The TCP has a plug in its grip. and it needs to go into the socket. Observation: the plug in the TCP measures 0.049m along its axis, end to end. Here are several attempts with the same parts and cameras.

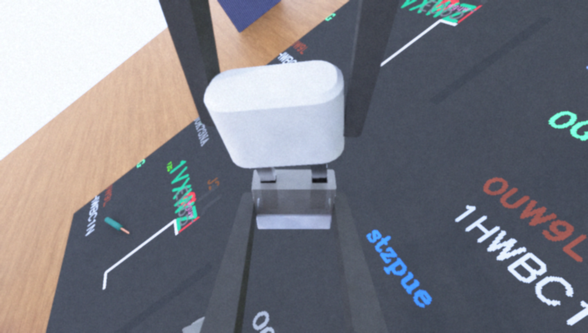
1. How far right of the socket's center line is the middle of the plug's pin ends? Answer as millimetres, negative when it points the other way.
0.0
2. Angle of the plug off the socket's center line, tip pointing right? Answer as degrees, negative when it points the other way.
8
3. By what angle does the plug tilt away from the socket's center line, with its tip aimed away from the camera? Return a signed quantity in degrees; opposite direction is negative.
7
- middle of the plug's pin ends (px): (294, 175)

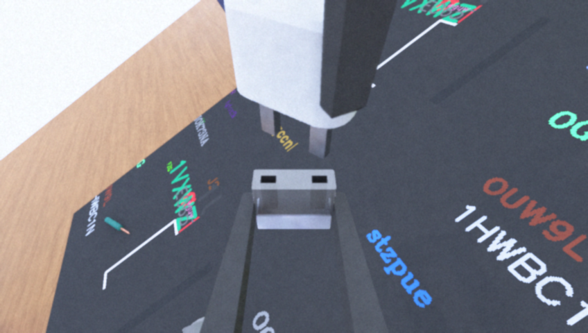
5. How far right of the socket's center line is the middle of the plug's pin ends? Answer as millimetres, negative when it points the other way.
0.2
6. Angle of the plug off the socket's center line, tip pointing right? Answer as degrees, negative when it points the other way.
0
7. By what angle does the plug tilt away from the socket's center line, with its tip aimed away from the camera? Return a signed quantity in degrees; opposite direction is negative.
0
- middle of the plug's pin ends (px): (294, 142)

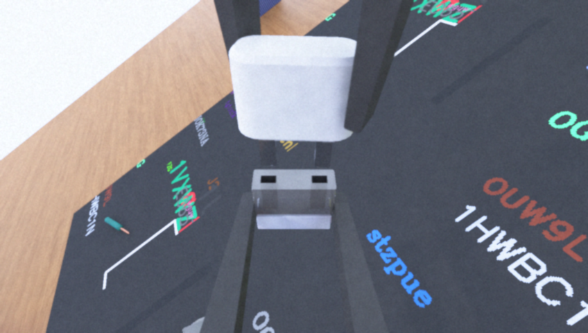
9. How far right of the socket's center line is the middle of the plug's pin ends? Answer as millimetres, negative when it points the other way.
0.5
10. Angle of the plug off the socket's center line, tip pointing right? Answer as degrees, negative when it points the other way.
-1
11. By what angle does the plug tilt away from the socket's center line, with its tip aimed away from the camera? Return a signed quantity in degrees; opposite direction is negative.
-3
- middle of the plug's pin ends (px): (295, 163)

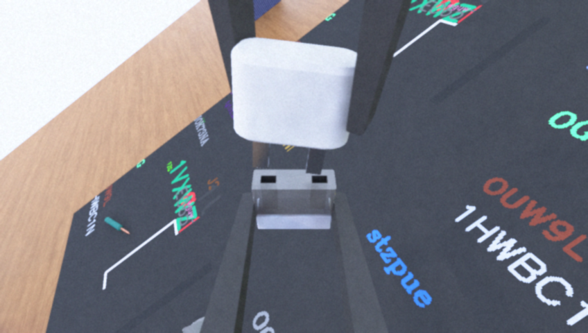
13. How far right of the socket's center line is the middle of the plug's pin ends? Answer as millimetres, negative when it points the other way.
-2.9
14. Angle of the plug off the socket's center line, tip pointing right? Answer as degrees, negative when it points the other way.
-6
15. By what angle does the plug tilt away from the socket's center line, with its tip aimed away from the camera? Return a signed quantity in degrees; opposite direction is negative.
-5
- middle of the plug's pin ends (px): (287, 168)

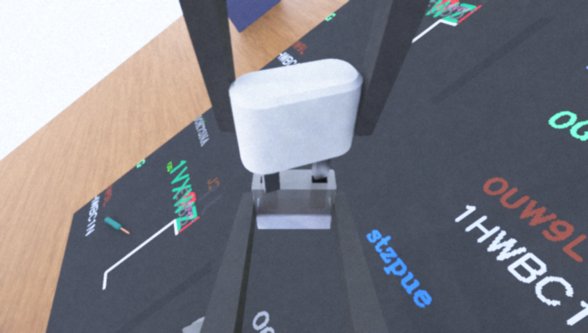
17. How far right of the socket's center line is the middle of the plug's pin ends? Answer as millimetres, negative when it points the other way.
1.1
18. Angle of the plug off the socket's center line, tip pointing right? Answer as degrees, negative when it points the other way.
0
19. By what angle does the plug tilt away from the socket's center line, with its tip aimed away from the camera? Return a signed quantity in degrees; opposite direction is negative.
0
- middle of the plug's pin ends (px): (296, 181)

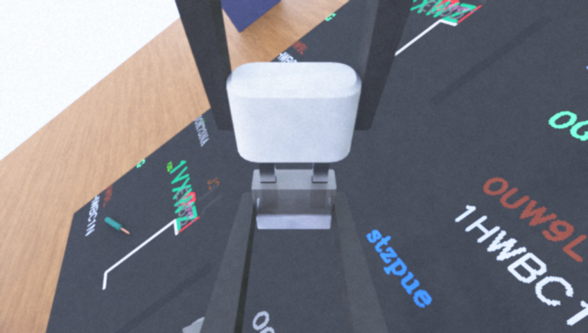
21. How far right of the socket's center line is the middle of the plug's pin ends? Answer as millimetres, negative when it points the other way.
0.0
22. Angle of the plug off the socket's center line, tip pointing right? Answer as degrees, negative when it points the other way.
0
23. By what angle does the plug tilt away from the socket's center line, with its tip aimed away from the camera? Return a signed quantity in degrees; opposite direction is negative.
0
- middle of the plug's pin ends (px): (293, 179)

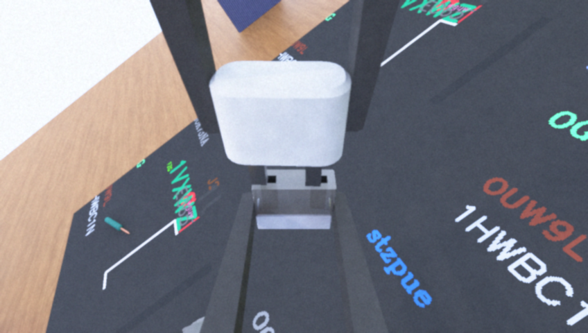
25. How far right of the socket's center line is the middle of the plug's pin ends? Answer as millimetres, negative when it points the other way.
-3.2
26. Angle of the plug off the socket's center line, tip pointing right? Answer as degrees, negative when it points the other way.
1
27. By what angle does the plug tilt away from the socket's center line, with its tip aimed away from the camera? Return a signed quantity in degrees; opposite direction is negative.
0
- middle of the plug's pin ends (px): (286, 182)

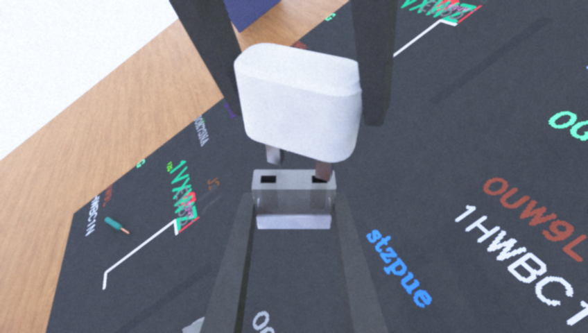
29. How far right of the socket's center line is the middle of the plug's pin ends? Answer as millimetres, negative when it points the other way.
2.3
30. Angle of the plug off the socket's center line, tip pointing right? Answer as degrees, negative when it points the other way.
1
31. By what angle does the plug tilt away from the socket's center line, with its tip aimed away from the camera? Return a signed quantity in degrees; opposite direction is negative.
2
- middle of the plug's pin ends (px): (299, 169)
